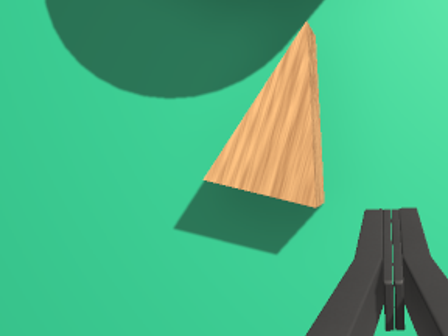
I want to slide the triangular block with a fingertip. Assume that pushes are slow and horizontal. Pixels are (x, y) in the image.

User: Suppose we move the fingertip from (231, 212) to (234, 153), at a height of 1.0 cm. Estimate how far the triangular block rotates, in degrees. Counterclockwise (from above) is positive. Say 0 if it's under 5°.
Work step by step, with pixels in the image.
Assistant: In the image, it goes mostly up.
The center of mass is at (282, 135).
The push's line passes left of the center of mass.
Pushing up, left of the center of mass, turns it clockwise.
Answer: -23
